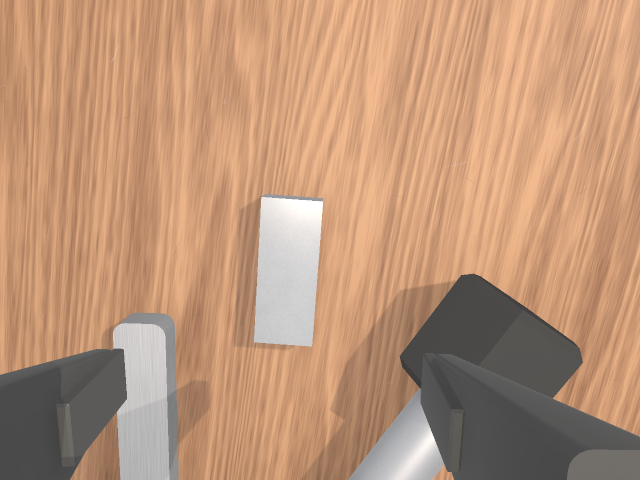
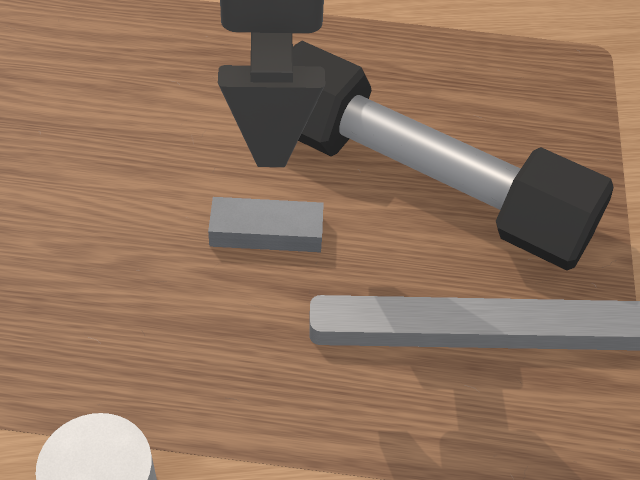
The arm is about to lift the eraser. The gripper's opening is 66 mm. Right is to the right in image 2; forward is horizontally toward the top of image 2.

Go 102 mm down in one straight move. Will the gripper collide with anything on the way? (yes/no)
yes
